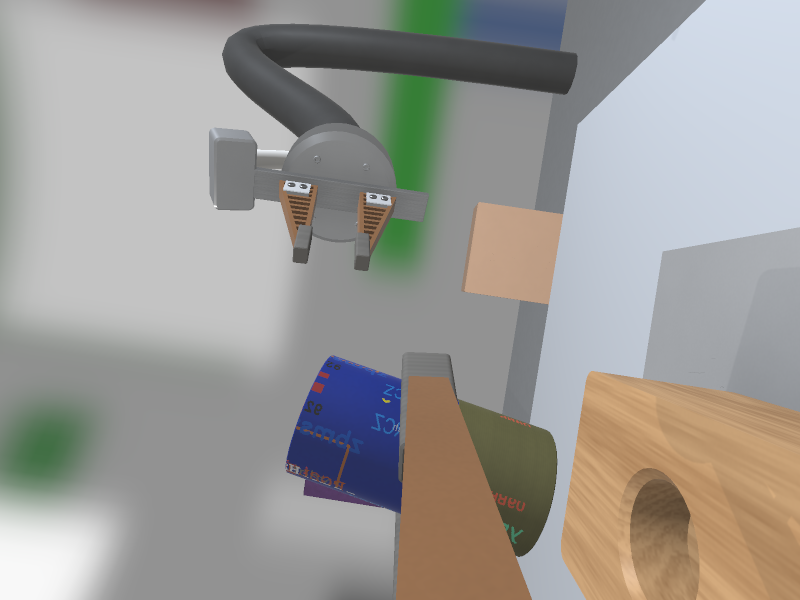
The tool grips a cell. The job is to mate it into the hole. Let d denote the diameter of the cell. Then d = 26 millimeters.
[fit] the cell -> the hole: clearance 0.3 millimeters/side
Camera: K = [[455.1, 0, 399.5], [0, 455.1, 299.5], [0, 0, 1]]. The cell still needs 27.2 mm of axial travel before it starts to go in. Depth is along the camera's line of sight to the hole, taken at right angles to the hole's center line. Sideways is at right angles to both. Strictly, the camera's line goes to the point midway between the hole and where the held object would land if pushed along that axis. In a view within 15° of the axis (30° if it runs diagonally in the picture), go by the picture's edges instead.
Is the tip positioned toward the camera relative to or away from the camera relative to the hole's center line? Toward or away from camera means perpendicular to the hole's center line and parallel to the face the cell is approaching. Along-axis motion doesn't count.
toward
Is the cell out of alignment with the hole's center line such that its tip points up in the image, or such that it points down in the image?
down
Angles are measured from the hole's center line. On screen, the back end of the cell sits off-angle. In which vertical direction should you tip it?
Down
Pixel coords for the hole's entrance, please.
(652, 543)
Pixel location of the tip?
(531, 490)
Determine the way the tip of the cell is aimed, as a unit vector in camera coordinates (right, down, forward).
[0.95, 0.32, -0.04]
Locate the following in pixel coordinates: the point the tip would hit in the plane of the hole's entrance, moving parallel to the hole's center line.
(659, 510)
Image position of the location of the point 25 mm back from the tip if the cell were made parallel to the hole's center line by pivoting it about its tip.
(414, 472)
